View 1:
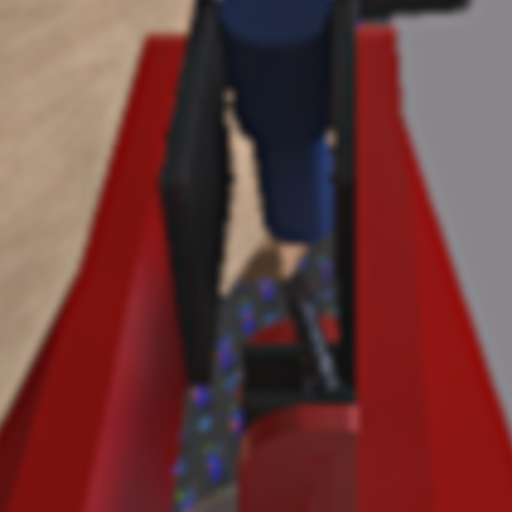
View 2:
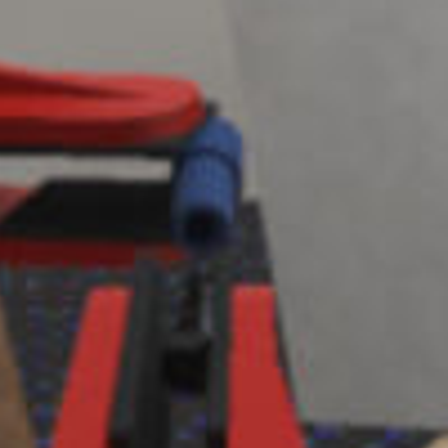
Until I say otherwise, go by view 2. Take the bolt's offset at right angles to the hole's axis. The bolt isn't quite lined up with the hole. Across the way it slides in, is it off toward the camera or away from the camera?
away
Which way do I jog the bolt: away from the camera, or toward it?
toward
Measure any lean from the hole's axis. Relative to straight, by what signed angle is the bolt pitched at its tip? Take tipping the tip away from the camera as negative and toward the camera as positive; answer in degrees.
-6°
